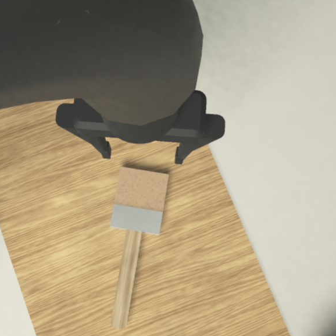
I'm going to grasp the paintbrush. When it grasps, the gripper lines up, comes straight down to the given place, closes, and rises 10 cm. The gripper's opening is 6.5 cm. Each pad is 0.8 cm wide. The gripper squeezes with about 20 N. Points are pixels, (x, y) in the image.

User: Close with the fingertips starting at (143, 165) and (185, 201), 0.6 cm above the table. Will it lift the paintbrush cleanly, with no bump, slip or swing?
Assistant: No
